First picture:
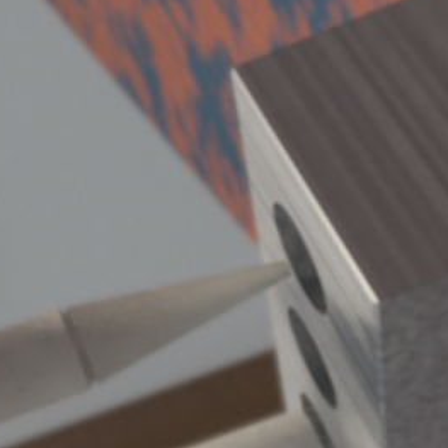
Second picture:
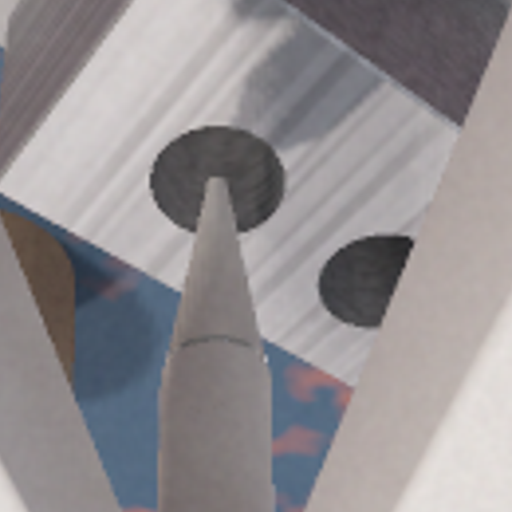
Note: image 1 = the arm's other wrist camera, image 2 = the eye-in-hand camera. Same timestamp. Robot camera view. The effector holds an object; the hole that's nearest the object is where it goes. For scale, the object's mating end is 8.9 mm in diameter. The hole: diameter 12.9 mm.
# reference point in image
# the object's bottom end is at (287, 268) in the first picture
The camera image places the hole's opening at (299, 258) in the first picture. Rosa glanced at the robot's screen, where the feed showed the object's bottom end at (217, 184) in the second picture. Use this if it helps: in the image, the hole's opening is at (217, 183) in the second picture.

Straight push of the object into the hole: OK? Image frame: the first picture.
Yes. It's lined up and straight, so slide it straight in.
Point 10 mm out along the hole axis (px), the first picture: (208, 292)
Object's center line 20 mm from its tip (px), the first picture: (106, 336)
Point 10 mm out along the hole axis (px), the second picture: (217, 260)
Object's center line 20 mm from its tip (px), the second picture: (216, 346)
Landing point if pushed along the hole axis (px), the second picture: (217, 171)
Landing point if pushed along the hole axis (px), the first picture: (303, 261)
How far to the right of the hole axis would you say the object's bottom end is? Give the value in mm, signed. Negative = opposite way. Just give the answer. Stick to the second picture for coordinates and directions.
-0.1
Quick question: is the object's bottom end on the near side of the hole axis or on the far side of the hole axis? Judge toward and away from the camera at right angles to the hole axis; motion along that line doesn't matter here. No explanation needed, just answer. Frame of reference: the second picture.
Near side
